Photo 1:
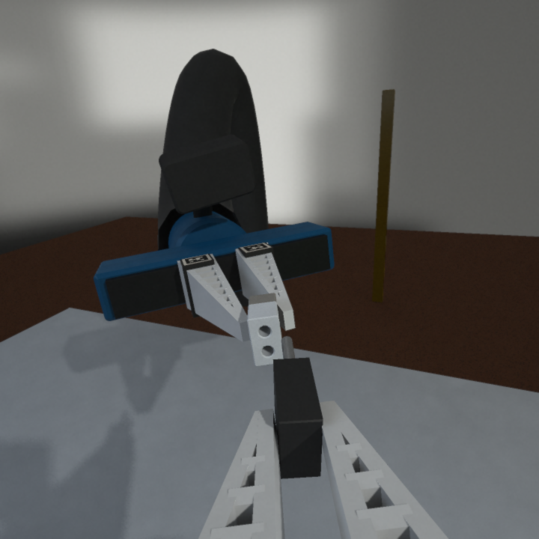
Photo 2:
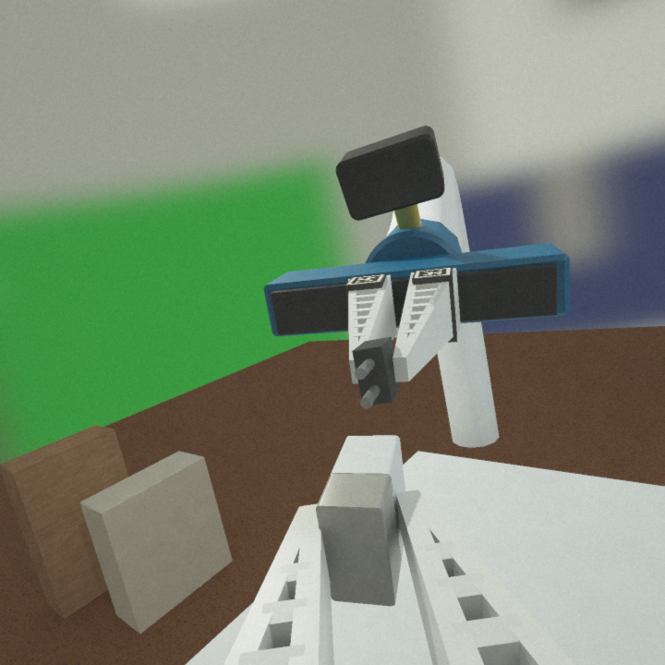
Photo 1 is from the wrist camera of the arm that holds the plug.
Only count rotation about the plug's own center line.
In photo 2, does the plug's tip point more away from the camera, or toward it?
Toward
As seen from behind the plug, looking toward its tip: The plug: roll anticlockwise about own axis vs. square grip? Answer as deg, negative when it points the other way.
-6
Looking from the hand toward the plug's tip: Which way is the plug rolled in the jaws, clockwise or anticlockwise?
Clockwise
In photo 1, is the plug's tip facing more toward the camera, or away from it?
Away
